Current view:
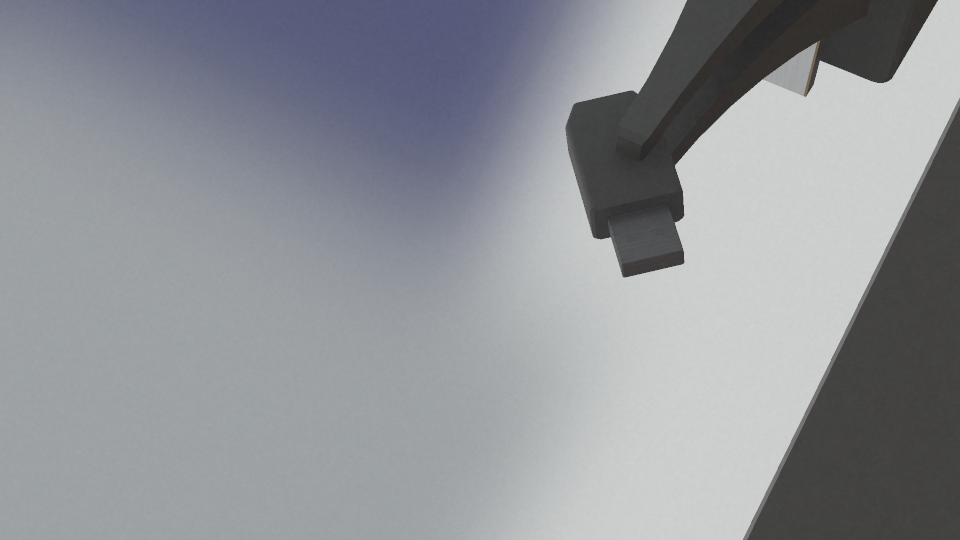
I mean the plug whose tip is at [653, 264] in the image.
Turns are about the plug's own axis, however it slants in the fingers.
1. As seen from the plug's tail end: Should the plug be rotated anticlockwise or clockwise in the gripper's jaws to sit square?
anticlockwise

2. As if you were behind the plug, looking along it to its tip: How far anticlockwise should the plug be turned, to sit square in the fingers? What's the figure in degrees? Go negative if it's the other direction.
10

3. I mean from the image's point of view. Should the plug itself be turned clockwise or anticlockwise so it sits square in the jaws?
clockwise

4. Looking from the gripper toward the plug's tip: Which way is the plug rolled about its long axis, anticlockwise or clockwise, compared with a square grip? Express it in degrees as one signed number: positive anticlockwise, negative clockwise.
-10
